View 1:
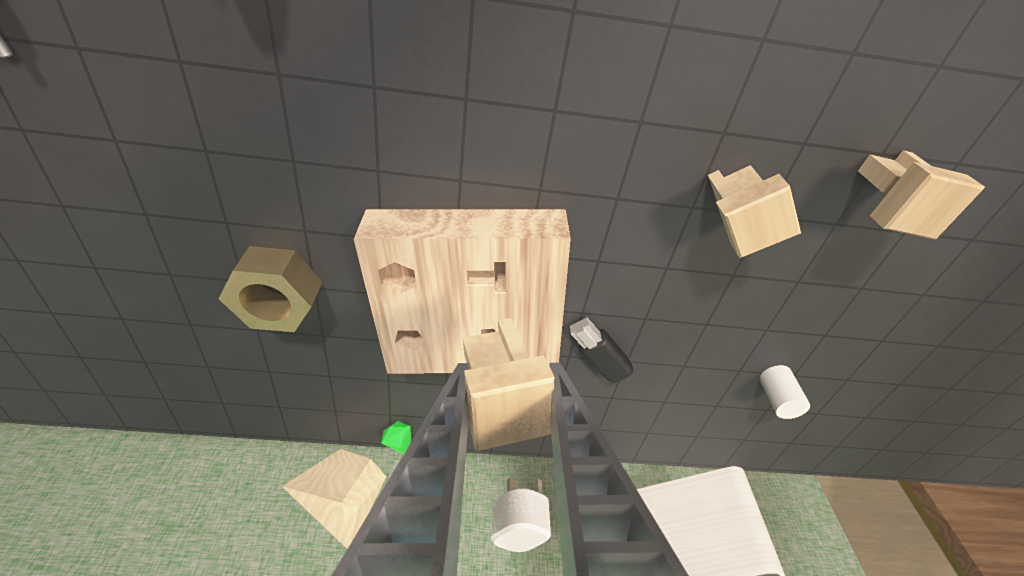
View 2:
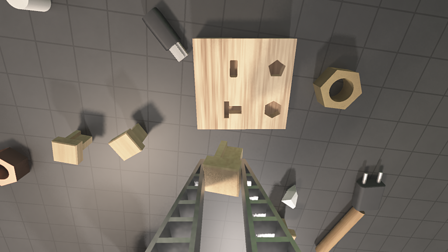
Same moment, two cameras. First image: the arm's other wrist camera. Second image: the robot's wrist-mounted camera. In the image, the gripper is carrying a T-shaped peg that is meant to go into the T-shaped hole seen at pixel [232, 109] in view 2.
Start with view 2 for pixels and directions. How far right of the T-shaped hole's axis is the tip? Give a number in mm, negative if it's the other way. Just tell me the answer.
-4.7
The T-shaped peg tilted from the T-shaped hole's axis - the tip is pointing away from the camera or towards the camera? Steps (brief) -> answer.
Tip at (232, 150)
30 mm back along its center line: (223, 174)
If it were straight, that would be at (233, 171)
The difference has a component of 2.9 px away from the camera
At about 1.17 px/mm, that's 2.9 / 1.17 = 2.5 mm
Its back end leans asin(2.5 / 30) = 5° that way, so its tip points towards the camera
Answer: Towards
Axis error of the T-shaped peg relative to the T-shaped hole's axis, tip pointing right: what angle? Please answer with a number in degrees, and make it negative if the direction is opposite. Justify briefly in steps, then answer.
Tip at (232, 150)
30 mm back along its center line: (223, 174)
If it were straight, that would be at (233, 171)
The difference has a component of 11.1 px left
At about 1.41 px/mm, that's 11.1 / 1.41 = 7.9 mm
Its back end leans asin(7.9 / 30) = 15° that way, so its tip points right
Answer: +15
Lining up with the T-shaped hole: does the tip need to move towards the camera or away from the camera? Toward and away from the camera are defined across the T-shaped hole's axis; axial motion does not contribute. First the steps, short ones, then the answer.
View 2: tip at (232, 150), T-shaped hole at (232, 109)
View 1: tip at (487, 341), T-shaped hole at (486, 278)
Let g be the gap along the axis, d the offset away from view 2's camera, and s the offset to the right in view 2
s ≈ -4.7 mm
In view 2 it looks 33.1 mm out along the axis: 0.33 g + 0.94 d + 0.03 s = 33.1
In view 1 it looks 22.7 mm out along the axis: 0.63 g - 0.76 d + 0.14 s = 22.7
Solving: g = 56.0 mm, d = 15.7 mm
Answer: Towards
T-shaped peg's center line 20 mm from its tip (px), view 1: (500, 378)
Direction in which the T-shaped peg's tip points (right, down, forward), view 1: [-0.26, -0.54, 0.80]
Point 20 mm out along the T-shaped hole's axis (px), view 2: (233, 116)
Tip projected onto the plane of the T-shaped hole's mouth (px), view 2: (230, 123)
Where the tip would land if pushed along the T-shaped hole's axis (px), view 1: (491, 250)
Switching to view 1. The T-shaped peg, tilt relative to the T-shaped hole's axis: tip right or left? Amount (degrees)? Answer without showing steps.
14° left
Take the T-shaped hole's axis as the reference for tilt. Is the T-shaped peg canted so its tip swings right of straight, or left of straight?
Left
